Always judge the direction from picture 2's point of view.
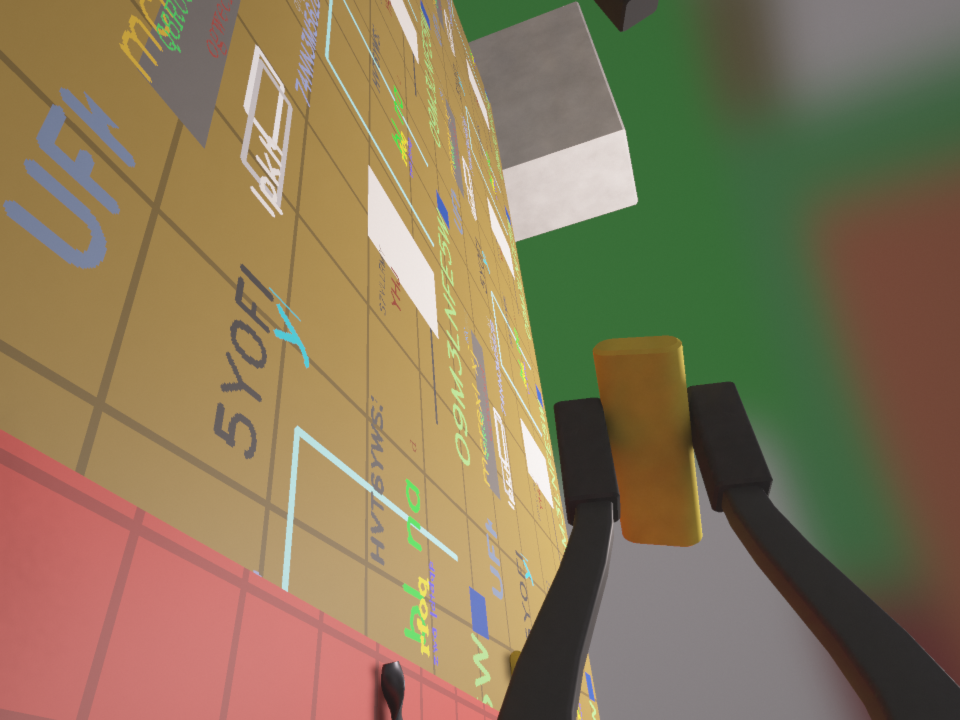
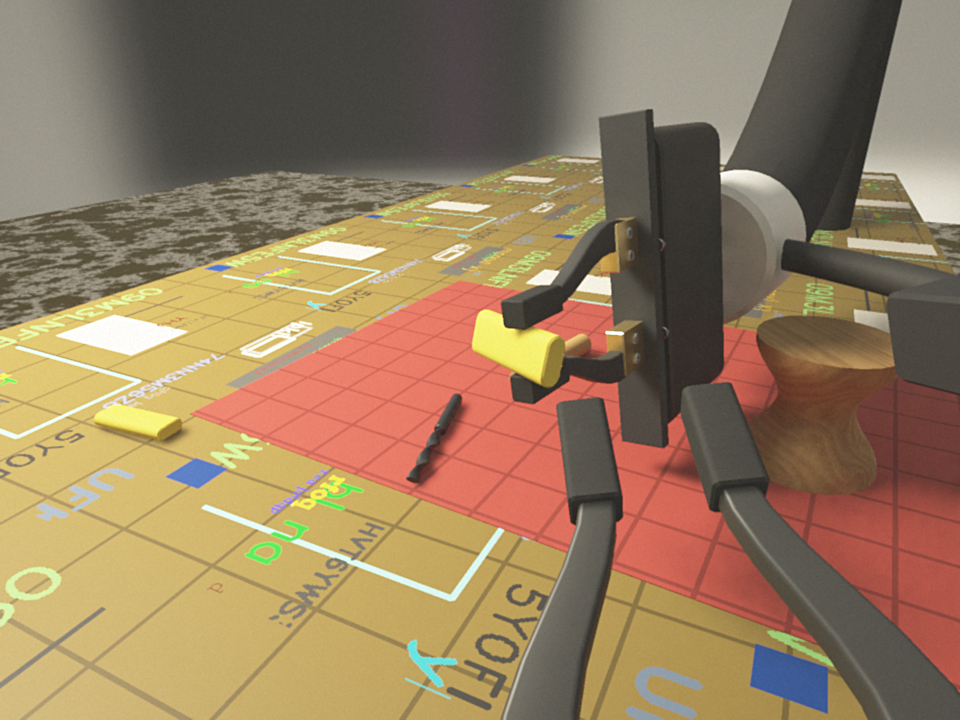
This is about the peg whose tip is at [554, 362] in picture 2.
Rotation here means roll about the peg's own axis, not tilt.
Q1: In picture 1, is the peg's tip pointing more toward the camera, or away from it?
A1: Toward

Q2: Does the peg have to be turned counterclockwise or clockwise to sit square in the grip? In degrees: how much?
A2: Counterclockwise, 19°

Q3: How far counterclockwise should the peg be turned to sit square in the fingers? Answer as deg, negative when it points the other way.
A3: 19

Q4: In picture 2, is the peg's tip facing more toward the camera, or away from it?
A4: Toward
